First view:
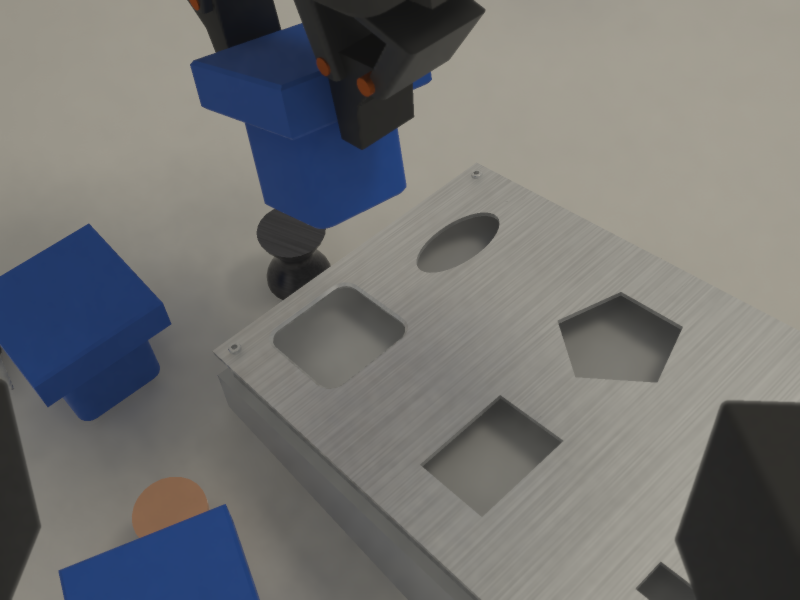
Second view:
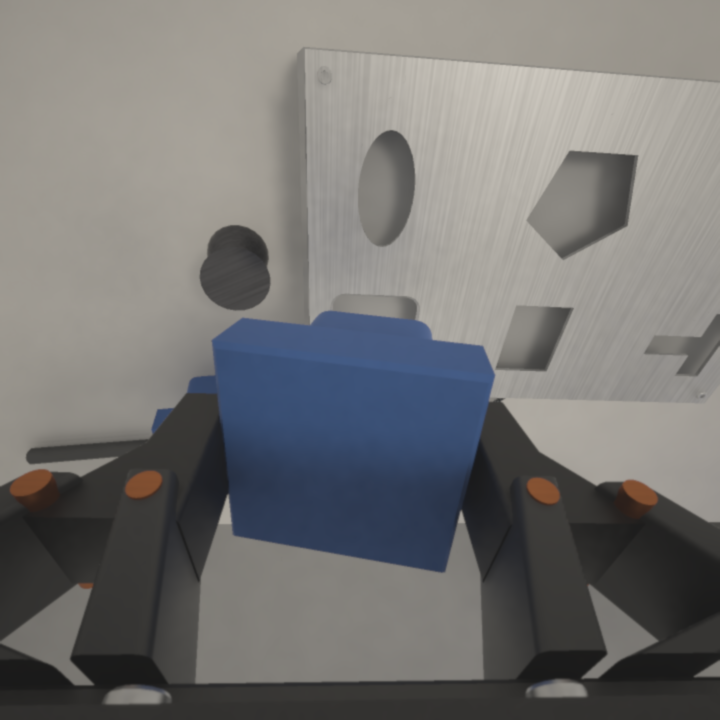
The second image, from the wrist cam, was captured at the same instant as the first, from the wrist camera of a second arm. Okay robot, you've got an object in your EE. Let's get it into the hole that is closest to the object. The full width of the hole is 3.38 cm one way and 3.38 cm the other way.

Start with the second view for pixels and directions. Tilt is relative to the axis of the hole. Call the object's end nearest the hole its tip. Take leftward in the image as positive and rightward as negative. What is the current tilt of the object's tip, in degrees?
-9°

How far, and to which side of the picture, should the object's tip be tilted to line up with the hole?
9° to the left

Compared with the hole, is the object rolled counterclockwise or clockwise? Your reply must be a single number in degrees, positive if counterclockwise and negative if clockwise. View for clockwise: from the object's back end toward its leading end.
0

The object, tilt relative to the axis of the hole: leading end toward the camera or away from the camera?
away

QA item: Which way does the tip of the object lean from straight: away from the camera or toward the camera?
The tip leans 11° away from the camera.

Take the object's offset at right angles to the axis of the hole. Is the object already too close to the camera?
Yes

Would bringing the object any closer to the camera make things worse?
Yes

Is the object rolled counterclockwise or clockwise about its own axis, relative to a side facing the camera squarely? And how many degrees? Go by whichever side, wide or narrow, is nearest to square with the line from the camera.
counterclockwise, 9 degrees

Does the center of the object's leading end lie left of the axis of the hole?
yes

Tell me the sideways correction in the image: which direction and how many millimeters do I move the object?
Right, 2.5 mm

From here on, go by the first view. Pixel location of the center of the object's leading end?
[335, 196]

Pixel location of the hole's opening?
[337, 332]

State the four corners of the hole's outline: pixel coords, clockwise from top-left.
[265, 337], [344, 279], [411, 327], [329, 391]

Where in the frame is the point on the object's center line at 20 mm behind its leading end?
[322, 132]

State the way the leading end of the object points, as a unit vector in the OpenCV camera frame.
[0.15, 0.84, 0.52]

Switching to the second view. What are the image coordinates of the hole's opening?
[372, 334]

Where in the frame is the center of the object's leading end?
[368, 368]

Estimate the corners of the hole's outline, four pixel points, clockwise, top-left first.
[333, 295], [419, 299], [407, 368], [331, 366]

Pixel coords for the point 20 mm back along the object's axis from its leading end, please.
[359, 403]

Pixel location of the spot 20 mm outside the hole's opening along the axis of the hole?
[376, 362]

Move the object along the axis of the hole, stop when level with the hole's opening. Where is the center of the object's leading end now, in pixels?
[363, 301]

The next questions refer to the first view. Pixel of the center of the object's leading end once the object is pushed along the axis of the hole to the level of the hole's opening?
[362, 299]
